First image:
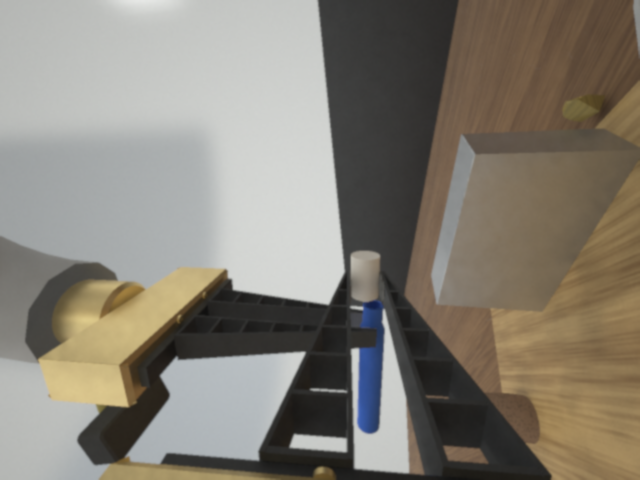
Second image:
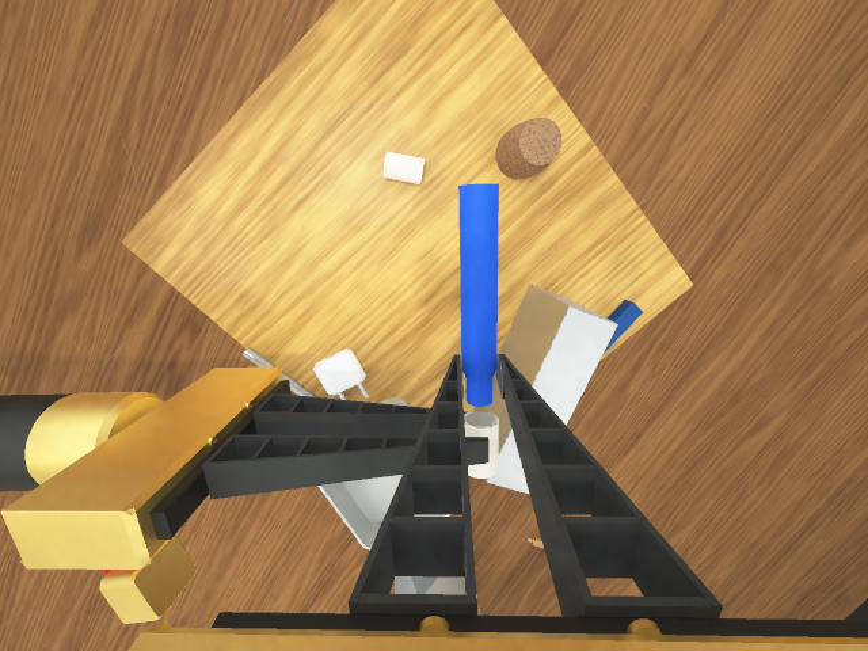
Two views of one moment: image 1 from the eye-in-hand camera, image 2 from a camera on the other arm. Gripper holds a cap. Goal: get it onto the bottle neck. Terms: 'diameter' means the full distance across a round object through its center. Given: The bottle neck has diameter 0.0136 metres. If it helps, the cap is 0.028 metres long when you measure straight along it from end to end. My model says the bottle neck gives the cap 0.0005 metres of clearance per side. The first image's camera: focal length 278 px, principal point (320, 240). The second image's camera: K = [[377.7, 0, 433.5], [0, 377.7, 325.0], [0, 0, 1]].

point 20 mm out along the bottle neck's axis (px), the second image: (479, 434)
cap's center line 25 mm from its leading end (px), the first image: (365, 259)
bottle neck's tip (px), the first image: (373, 304)
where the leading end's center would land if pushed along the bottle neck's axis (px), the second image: (479, 406)
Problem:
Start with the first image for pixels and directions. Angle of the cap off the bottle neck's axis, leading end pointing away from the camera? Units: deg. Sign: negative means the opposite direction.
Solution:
-0.4
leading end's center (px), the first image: (364, 295)
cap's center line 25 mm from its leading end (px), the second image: (480, 461)
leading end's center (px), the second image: (479, 418)
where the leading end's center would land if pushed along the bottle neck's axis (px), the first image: (364, 304)
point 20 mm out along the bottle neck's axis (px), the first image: (374, 277)
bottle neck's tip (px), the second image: (479, 400)
